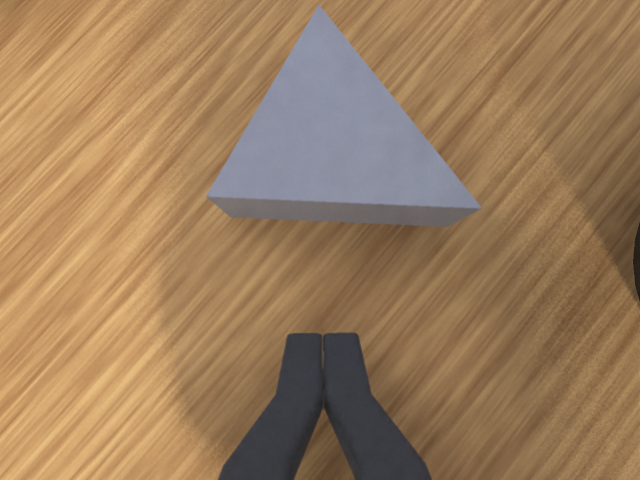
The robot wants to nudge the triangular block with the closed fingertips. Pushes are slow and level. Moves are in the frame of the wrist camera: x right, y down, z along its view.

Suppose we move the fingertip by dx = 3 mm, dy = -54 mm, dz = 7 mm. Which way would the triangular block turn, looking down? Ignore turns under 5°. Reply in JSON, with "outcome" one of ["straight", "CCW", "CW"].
{"outcome": "straight"}
